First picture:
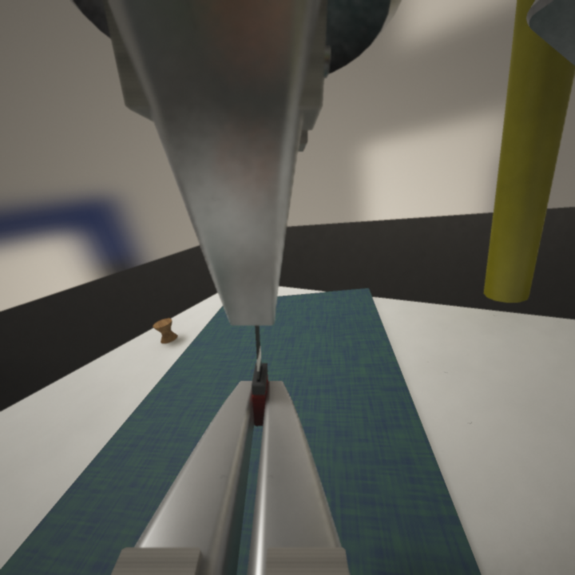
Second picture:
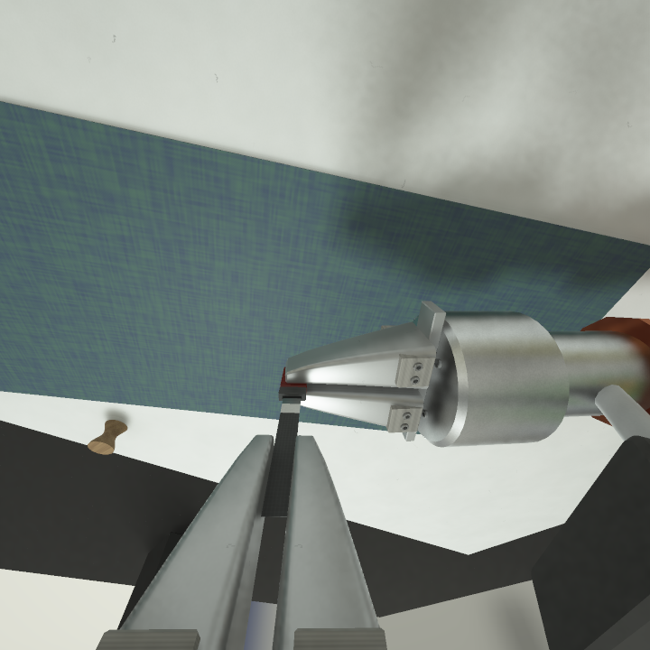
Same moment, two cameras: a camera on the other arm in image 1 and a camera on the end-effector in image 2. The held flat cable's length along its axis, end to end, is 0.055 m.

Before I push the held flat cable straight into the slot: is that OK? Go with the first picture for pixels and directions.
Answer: Yes. It's lined up and straight, so guide it straight in.
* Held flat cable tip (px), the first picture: (259, 371)
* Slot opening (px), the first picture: (259, 373)
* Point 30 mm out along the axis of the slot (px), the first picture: (256, 309)
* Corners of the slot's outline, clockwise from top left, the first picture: (259, 365), (262, 365), (260, 381), (257, 381)
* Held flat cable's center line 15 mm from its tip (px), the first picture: (258, 341)
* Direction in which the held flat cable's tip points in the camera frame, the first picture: [0.00, 0.93, 0.38]
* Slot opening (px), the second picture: (292, 397)
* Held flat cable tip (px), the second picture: (292, 398)
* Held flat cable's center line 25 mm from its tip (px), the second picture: (286, 439)
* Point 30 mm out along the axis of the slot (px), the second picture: (285, 447)
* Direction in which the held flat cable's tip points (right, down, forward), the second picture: [-0.01, -0.43, 0.90]
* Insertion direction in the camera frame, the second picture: [-0.01, -0.43, 0.90]
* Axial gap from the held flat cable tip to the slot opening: 0.9 mm
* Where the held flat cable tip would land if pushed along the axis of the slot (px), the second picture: (292, 397)
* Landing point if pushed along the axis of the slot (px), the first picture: (259, 373)
